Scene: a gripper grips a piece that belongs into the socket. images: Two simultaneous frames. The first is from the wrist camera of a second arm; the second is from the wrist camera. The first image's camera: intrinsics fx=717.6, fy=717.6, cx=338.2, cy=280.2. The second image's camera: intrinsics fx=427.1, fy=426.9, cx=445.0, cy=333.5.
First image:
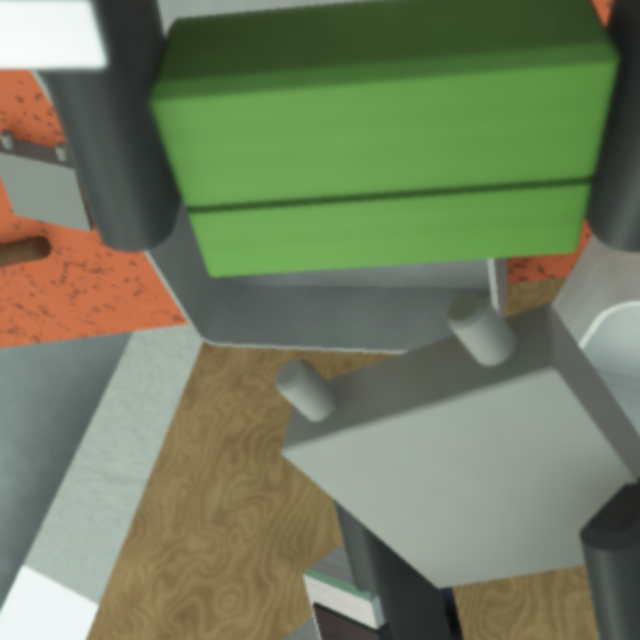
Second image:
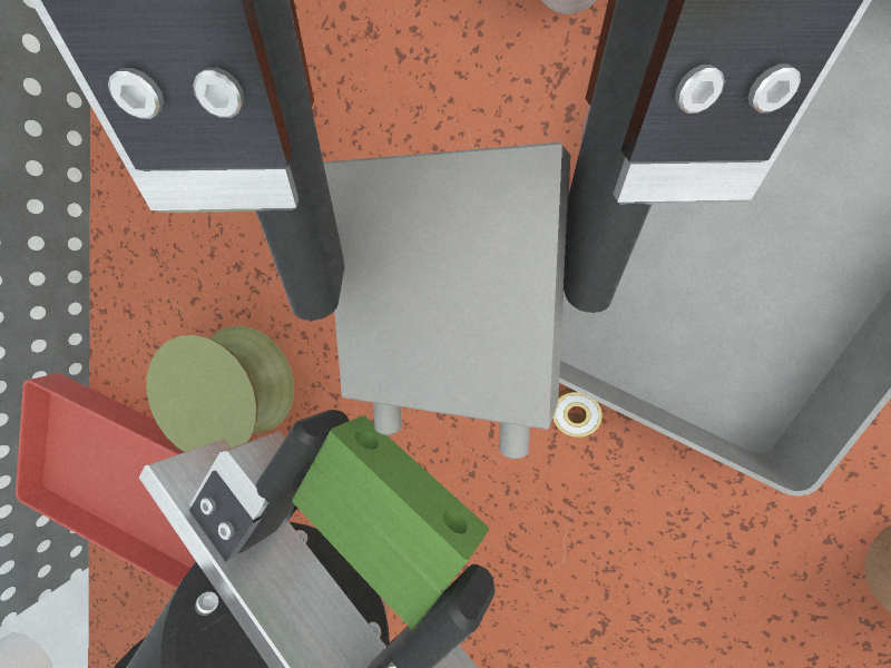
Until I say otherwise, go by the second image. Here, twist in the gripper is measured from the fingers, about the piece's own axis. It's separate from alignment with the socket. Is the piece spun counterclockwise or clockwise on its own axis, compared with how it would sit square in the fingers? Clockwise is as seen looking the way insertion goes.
Clockwise
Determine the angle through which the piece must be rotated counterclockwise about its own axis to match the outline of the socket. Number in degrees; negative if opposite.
-6
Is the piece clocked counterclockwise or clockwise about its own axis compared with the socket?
Counterclockwise
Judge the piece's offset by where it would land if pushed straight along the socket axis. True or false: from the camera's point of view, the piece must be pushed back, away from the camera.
True
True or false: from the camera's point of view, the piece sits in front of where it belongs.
True
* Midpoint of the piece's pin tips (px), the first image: (370, 341)
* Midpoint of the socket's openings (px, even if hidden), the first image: (387, 222)
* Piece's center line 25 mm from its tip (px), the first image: (465, 446)
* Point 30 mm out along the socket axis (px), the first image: (397, 371)
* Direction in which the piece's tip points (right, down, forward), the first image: [-0.58, -0.65, -0.50]
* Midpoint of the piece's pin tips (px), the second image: (447, 440)
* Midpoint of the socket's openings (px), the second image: (409, 479)
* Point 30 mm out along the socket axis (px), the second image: (478, 374)
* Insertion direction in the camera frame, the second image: [-0.49, 0.81, 0.31]
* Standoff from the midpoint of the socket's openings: 1.64 cm
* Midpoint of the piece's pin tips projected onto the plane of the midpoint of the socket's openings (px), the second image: (409, 497)
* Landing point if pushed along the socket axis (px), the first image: (360, 253)
